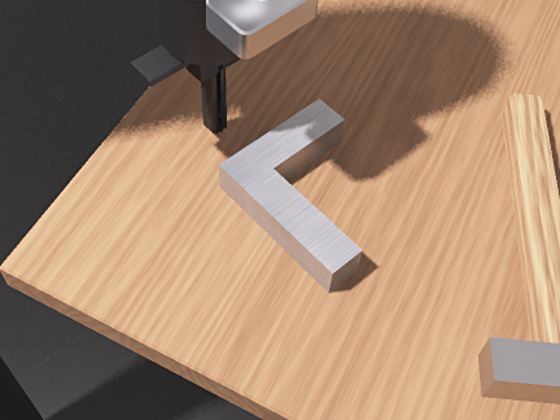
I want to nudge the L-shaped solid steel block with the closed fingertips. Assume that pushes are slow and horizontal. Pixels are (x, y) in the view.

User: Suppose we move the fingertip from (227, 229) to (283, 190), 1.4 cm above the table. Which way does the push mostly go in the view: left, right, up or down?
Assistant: right

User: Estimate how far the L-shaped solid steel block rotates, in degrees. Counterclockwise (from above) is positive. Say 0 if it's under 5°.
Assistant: 0
